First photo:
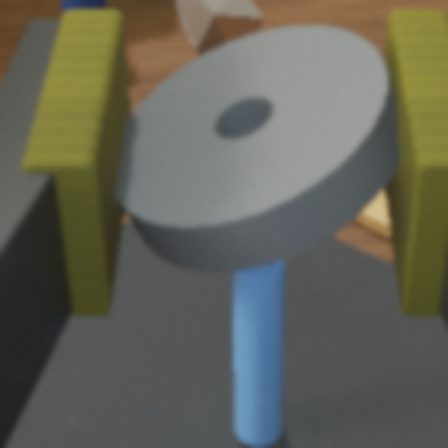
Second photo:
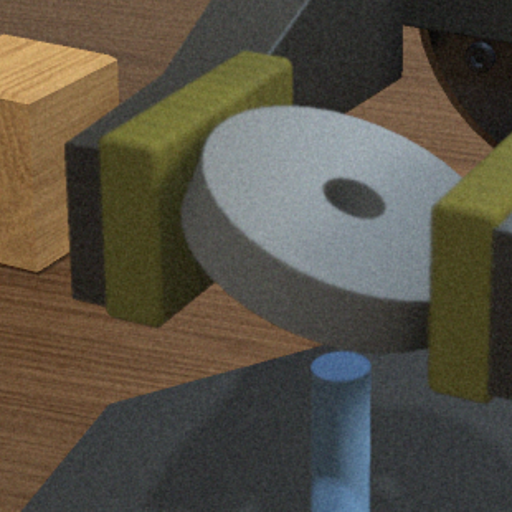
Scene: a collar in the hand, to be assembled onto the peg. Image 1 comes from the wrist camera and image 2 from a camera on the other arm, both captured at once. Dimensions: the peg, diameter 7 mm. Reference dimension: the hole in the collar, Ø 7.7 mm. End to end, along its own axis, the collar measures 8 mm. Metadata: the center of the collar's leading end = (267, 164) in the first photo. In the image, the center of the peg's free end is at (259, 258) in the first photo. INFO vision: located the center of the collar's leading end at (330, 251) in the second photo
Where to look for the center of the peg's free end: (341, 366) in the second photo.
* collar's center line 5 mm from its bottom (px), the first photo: (252, 135)
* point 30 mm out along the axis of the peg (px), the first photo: (259, 68)
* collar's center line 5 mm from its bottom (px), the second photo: (345, 218)
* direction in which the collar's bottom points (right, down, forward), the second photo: [-0.40, 0.83, 0.39]
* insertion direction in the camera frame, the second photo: [-0.05, 0.95, 0.32]
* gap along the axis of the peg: 15 mm
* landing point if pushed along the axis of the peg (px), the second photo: (330, 366)
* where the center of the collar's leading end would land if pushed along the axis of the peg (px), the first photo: (267, 254)
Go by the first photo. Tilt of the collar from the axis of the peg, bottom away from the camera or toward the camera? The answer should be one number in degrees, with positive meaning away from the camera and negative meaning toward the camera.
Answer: +1.2
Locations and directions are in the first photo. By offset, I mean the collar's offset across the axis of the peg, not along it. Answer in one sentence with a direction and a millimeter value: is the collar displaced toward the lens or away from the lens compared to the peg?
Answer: It is displaced 1 mm away from the lens.
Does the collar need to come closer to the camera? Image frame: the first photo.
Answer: Yes.
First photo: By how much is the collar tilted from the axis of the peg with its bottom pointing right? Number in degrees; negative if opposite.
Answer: +21.6
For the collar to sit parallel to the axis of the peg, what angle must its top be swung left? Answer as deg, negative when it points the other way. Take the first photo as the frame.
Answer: -21.6
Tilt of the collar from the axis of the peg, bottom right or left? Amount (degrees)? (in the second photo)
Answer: left, 19.6 degrees
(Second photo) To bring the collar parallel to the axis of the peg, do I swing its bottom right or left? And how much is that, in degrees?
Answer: right, 19.6 degrees
